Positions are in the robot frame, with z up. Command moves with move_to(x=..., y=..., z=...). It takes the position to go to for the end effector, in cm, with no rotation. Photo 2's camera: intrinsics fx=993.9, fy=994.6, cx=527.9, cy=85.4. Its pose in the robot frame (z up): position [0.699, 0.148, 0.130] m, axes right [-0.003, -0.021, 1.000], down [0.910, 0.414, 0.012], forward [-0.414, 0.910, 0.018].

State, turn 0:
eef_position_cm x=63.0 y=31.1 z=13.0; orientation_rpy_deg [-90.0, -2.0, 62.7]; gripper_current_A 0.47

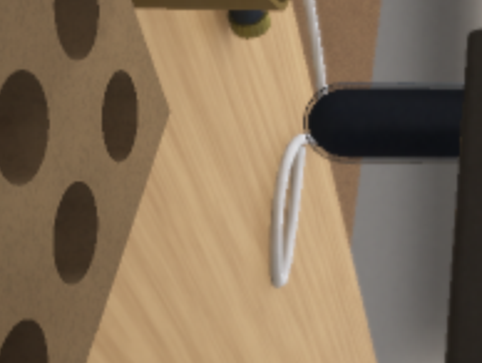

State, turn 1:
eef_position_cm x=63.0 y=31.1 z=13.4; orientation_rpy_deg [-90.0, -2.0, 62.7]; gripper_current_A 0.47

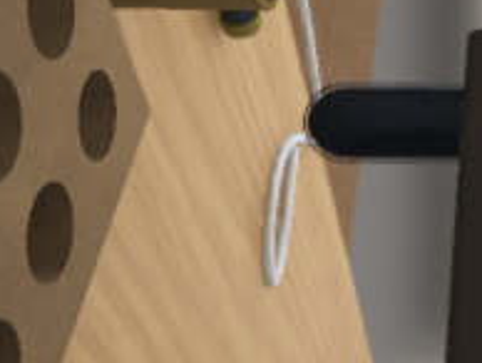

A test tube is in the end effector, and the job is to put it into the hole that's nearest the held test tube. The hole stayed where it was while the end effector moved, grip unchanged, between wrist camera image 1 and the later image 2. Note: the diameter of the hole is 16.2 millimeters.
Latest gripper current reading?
0.47 A
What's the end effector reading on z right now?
13.4
